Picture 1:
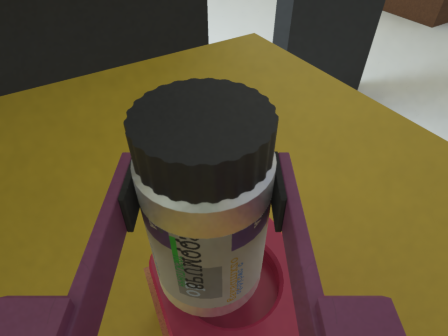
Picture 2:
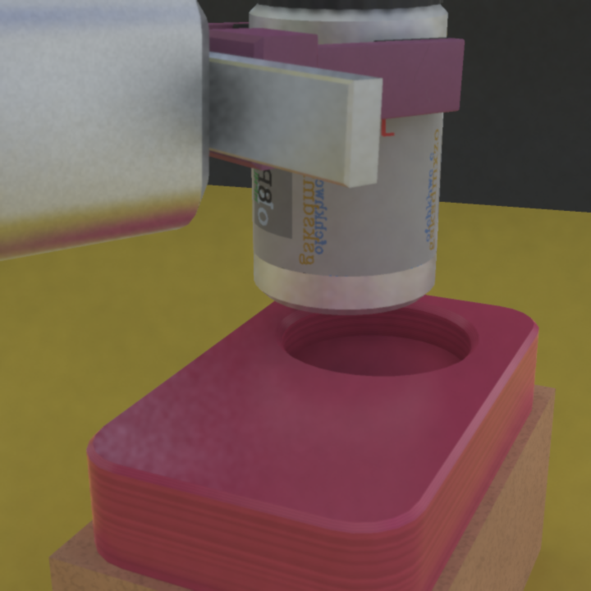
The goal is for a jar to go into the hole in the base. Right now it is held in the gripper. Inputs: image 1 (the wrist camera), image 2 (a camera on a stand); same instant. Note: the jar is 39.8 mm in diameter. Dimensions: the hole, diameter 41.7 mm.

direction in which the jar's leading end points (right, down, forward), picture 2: [0.00, 0.94, 0.35]
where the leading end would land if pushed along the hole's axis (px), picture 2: [343, 325]
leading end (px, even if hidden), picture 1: [210, 268]
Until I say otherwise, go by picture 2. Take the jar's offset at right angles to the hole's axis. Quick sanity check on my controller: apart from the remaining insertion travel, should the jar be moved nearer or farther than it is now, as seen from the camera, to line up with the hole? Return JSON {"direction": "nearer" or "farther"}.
{"direction": "nearer"}
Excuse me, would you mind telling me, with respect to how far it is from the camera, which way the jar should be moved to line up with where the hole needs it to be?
Nearer the camera
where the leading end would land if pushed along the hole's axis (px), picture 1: [210, 280]
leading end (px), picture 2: [344, 285]
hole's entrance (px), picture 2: [376, 332]
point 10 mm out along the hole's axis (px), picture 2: [377, 290]
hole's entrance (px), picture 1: [230, 275]
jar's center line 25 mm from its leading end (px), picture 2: [345, 174]
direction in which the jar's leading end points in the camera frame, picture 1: [0.00, 0.73, 0.68]
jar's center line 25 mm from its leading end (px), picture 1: [208, 230]
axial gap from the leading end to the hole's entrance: 9.4 mm
